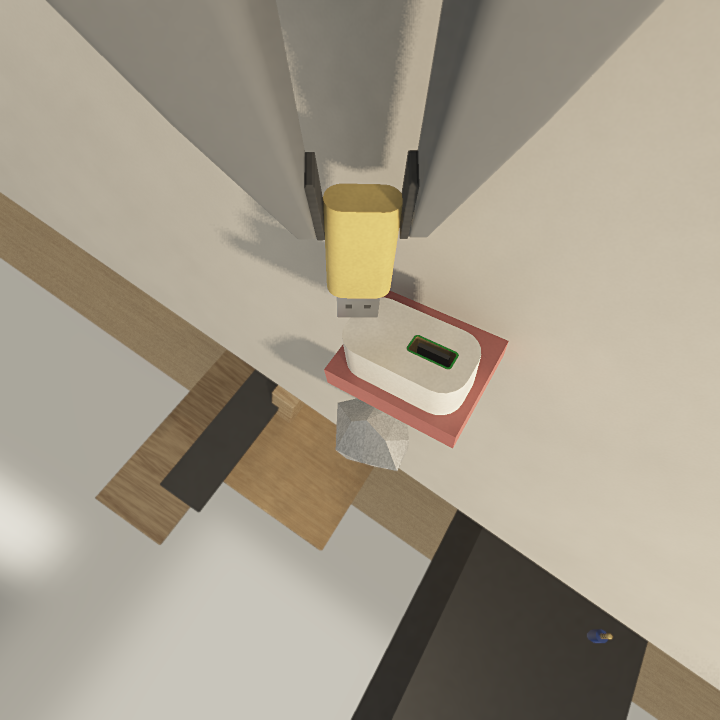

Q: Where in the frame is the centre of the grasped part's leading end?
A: (357, 311)

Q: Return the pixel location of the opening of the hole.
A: (432, 351)

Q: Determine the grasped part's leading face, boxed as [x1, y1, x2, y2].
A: [336, 305, 377, 318]

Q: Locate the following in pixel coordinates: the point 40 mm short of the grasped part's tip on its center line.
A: (362, 207)

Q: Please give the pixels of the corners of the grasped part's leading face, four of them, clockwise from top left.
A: (337, 305), (377, 305), (377, 318), (336, 317)

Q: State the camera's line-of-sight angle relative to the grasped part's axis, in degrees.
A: 35°

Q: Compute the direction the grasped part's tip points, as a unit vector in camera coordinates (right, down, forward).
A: [-0.04, 0.48, 0.87]

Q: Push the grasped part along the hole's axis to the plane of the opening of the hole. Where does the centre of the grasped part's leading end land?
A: (357, 313)

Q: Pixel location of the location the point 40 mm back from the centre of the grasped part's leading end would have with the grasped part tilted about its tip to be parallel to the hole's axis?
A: (343, 200)

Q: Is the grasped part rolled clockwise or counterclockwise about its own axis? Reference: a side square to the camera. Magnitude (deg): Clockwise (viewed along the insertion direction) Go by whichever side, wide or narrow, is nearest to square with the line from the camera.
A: Counterclockwise, 3°

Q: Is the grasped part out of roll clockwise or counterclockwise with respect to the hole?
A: Counterclockwise

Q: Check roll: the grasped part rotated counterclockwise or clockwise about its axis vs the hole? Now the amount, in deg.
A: Counterclockwise, 33°

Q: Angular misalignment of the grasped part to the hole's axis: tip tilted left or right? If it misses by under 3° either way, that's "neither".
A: Left

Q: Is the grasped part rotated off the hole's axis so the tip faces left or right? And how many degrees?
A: Left, 6°

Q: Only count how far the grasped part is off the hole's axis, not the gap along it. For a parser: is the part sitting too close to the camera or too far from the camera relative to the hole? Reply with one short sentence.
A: It is too far from the camera.

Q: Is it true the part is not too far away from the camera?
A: No

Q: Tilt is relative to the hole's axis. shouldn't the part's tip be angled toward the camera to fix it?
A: yes

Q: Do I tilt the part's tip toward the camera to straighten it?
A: Yes.

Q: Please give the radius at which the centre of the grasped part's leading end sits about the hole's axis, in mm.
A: 25 mm
